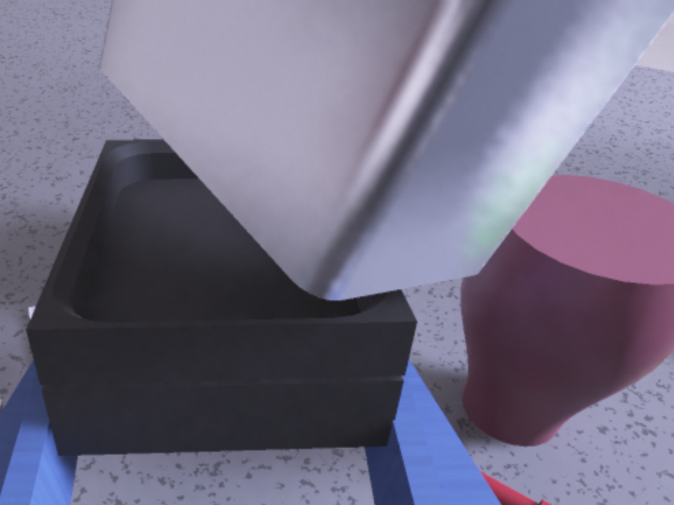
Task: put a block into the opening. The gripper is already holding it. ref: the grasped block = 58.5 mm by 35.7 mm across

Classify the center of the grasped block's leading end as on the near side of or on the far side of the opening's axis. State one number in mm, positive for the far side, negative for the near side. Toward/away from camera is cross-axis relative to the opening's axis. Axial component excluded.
-11

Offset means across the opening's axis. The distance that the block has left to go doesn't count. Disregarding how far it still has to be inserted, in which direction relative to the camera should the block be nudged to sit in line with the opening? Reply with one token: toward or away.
away

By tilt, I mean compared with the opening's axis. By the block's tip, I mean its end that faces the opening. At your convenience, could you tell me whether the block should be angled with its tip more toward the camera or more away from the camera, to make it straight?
Toward

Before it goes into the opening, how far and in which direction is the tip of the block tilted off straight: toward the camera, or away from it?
4° away from the camera

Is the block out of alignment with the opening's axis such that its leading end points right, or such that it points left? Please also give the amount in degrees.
19 deg left

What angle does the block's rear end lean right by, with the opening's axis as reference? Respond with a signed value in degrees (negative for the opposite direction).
19

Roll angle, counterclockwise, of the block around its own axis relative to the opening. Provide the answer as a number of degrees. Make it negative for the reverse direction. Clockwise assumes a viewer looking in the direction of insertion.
33

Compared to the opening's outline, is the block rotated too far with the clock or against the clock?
against
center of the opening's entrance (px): (219, 205)
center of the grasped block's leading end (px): (280, 161)
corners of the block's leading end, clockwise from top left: (90, 59), (262, 82), (489, 272), (314, 305)
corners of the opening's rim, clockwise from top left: (118, 144), (312, 142), (386, 307), (57, 314)
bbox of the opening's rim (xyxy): [57, 142, 386, 314]
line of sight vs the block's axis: 69 deg
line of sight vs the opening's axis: 66 deg
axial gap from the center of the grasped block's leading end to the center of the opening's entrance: 12 mm
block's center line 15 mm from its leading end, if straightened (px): (285, 51)
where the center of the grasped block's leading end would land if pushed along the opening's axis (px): (276, 233)
